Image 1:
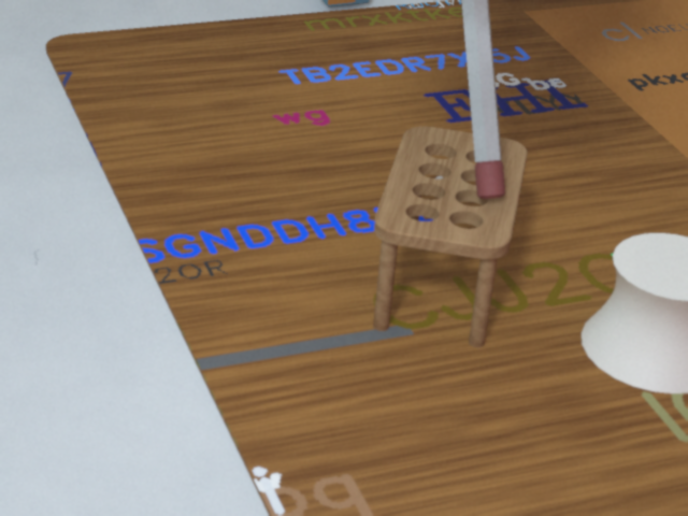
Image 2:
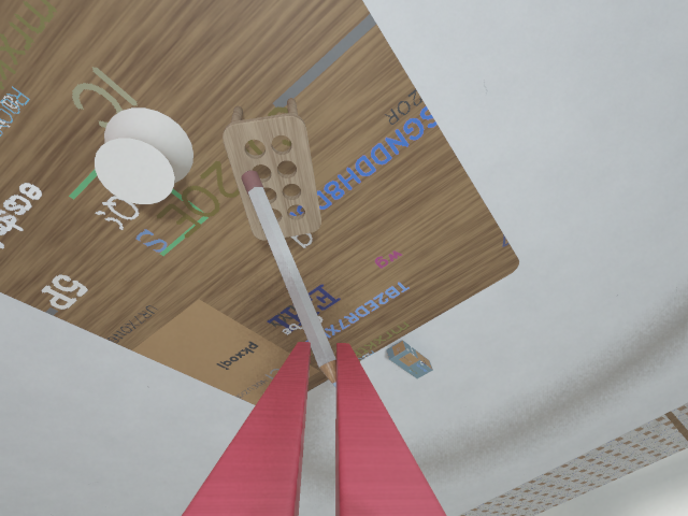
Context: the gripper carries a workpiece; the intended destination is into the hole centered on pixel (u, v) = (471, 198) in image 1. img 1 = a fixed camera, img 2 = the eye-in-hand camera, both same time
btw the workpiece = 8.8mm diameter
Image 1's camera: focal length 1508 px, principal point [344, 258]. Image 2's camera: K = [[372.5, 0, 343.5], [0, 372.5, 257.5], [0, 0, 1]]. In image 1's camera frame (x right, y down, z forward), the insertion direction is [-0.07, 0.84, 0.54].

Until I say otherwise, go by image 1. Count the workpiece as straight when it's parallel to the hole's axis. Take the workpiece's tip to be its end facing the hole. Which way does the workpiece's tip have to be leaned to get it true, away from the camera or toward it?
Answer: Away
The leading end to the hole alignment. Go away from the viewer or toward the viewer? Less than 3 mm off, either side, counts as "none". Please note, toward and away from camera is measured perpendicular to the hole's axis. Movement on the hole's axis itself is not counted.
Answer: none
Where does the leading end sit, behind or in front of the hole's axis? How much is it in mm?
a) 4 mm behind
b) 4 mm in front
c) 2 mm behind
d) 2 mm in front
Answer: d
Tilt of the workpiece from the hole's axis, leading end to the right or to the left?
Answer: right
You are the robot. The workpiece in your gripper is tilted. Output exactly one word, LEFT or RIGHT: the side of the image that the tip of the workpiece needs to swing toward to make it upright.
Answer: LEFT
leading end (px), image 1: [491, 197]
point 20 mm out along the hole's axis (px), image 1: [479, 140]
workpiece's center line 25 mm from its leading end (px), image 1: [484, 116]
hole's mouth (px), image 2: [261, 173]
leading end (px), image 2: [249, 175]
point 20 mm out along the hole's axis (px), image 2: [260, 192]
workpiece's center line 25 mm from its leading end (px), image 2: [265, 213]
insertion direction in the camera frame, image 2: [-0.15, -0.63, 0.76]
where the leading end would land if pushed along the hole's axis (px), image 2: [249, 173]
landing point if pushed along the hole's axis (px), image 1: [490, 203]
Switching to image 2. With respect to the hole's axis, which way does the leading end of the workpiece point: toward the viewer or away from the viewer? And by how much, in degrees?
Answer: 22.1 degrees toward
